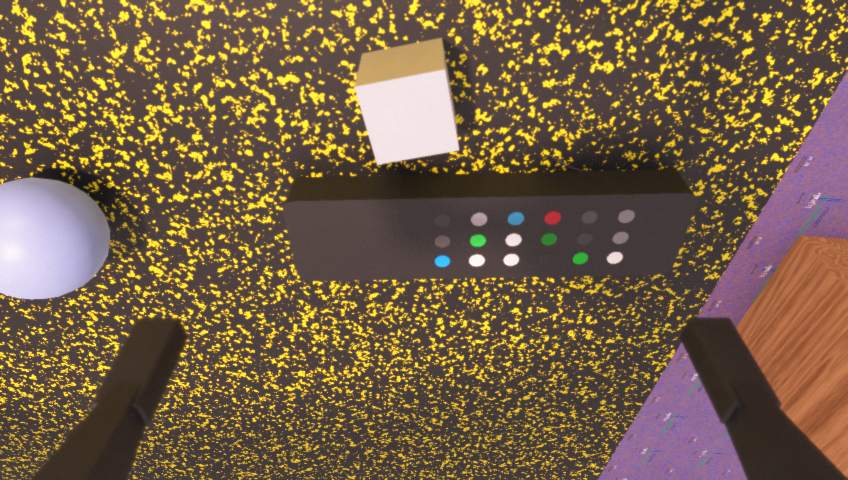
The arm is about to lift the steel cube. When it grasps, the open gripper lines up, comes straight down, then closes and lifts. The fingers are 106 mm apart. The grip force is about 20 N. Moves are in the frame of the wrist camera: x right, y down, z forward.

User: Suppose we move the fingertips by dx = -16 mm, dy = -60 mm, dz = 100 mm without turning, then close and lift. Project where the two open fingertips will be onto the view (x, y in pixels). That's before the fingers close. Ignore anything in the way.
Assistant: [257, 136] and [521, 137]

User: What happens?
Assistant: A finger catches its edge, and pushes it aside.

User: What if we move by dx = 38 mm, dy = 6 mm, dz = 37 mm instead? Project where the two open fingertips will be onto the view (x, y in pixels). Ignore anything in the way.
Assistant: [379, 328] and [753, 328]

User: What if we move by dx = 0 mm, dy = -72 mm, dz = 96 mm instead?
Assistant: [294, 104] and [564, 105]

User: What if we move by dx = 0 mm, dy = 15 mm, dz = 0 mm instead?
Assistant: [184, 398] and [682, 397]

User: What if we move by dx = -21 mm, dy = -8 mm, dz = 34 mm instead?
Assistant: [164, 277] and [547, 277]

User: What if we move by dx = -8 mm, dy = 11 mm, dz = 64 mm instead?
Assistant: [246, 329] and [564, 329]

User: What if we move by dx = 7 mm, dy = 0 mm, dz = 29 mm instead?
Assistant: [261, 309] and [658, 309]
